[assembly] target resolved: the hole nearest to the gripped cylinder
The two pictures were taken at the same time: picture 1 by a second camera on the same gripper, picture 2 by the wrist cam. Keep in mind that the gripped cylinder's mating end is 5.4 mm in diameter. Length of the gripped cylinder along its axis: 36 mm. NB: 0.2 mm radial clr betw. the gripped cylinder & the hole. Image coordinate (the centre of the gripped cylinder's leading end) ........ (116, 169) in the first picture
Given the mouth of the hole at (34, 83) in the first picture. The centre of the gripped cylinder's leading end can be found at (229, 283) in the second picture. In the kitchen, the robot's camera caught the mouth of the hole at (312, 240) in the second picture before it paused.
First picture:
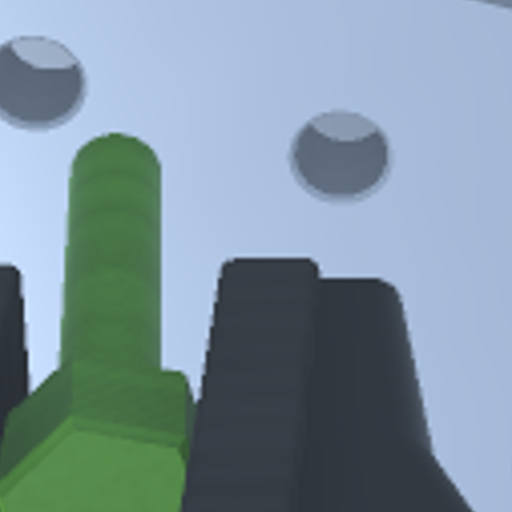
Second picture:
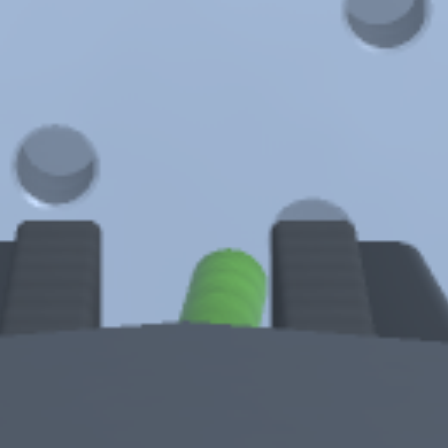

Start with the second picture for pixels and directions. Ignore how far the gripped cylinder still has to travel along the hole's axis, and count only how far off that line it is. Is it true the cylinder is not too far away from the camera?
Yes
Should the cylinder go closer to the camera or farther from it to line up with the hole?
Farther
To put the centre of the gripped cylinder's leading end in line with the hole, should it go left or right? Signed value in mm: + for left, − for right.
-6.2
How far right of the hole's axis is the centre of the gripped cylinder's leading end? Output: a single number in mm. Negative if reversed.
-6.2
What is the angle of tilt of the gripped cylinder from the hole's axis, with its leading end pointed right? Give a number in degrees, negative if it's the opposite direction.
5
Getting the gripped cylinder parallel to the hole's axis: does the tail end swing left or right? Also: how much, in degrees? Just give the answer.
Right, 5°
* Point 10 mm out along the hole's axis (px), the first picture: (12, 157)
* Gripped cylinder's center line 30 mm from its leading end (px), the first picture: (107, 448)
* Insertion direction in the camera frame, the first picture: [0.00, -0.36, 0.93]
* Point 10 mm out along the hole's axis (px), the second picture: (318, 283)
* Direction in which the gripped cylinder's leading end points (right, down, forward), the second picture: [0.09, -0.24, 0.97]
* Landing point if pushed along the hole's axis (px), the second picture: (227, 235)
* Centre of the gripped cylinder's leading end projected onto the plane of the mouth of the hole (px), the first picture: (135, 87)
